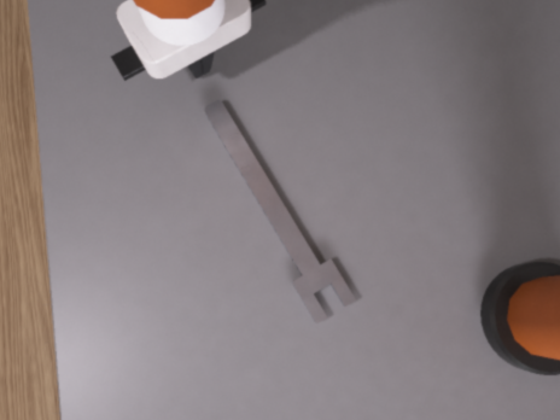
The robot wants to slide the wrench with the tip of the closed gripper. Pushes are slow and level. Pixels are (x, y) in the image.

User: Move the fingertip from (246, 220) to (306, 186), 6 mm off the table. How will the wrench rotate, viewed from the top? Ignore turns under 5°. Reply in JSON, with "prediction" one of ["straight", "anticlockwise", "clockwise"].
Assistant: {"prediction": "clockwise"}
